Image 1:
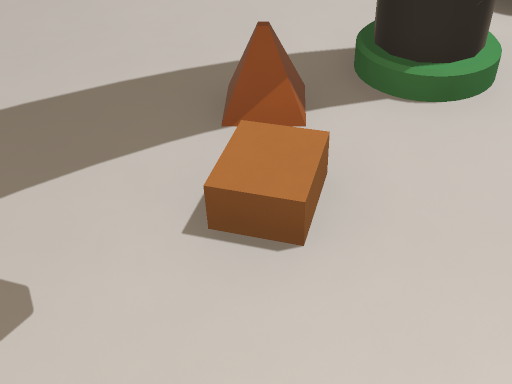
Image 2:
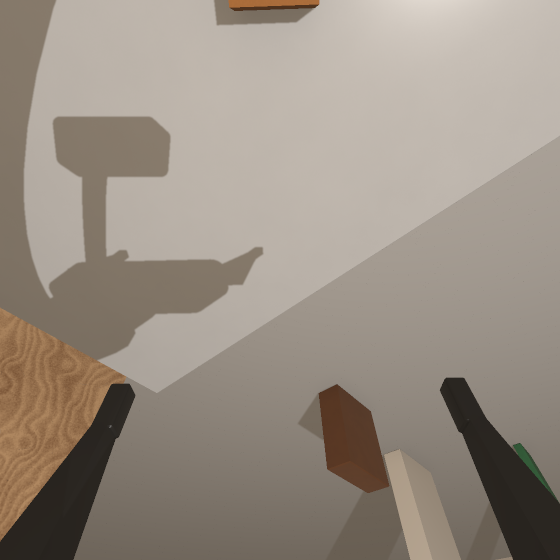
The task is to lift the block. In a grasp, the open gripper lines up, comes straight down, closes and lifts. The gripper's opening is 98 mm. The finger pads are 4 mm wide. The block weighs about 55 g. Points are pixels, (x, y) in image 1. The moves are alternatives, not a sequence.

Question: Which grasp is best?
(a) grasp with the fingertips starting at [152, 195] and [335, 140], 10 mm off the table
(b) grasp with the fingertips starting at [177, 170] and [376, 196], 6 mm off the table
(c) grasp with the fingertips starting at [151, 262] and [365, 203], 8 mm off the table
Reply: (b)

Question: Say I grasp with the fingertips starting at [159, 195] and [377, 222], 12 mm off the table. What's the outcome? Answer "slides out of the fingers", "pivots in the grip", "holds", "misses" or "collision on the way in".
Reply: holds

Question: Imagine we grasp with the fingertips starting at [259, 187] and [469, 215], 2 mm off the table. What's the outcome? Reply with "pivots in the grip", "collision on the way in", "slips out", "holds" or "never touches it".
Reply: collision on the way in
